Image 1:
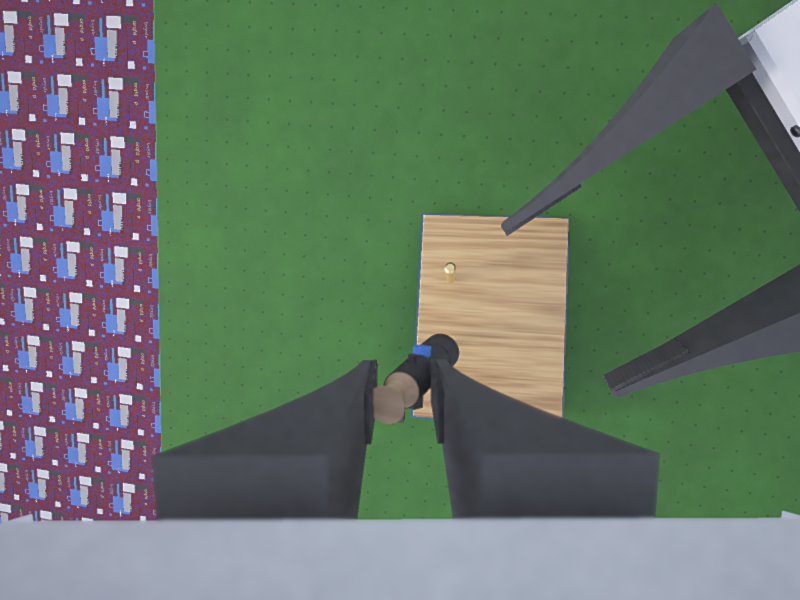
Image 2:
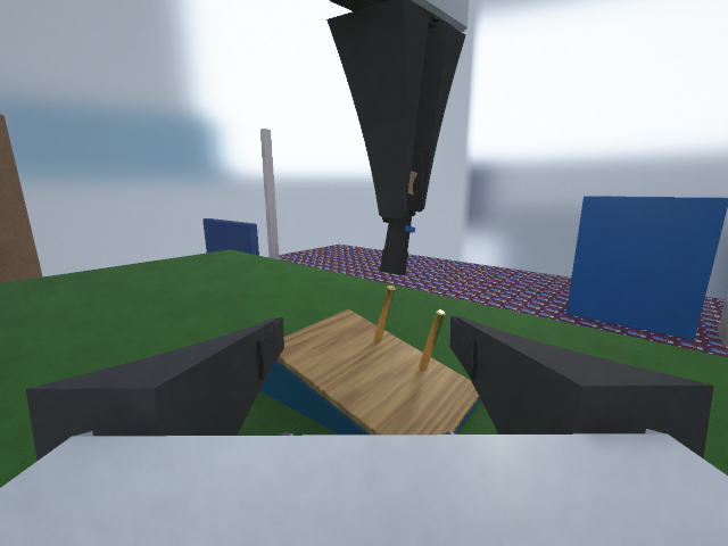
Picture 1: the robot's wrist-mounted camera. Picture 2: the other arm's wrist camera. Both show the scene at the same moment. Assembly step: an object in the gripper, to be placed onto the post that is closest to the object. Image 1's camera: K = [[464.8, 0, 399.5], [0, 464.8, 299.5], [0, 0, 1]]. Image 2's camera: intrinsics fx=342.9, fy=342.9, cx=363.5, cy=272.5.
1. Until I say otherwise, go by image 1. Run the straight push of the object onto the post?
No. Tilt the object's rear end 15° right and 13° toward the top of the picture, pivoting on its leading end. Move the object 2.2 mm right and 2.8 mm toward the top of the picture. Then push it straight on.
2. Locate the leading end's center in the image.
(441,351)
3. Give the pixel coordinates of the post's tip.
(446,345)
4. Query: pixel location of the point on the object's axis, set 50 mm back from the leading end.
(404,387)
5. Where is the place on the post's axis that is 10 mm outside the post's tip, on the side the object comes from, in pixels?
(446,345)
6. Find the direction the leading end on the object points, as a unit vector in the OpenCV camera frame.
[0.36, -0.17, 0.92]
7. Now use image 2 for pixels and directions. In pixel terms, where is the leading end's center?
(392,273)
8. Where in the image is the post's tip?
(391,286)
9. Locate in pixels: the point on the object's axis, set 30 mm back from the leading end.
(398,229)
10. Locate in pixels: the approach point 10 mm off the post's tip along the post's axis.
(394,273)
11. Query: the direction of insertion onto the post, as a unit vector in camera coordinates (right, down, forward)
[-0.20, 0.90, 0.38]
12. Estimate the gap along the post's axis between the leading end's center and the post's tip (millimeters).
8.5 mm
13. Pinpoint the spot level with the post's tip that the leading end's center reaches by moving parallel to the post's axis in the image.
(389,284)
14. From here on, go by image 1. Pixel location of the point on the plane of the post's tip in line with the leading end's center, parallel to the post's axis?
(441,350)
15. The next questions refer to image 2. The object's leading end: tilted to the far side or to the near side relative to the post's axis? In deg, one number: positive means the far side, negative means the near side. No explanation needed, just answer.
-19
